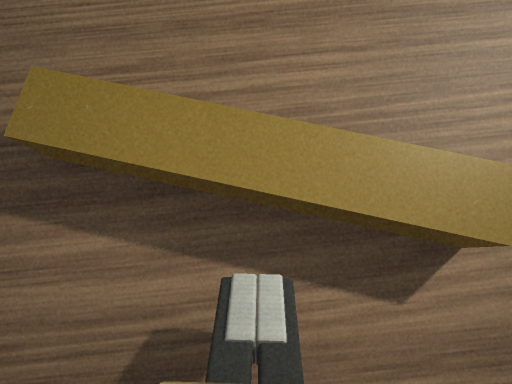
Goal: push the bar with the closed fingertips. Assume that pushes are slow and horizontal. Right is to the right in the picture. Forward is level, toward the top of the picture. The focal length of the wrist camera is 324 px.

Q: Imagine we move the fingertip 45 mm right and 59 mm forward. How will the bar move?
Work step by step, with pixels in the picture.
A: The push goes from [256, 286] to [365, 141].
In the picture, it goes mostly up.
The center of mass is at [256, 161]. Projected to the push's height, it's at [256, 154].
The push's line passes right of the center of mass.
Pushing up, right of the center of mass, turns it counterclockwise.
Answer: It slides, and turns counterclockwise by about 20° (seen from above).
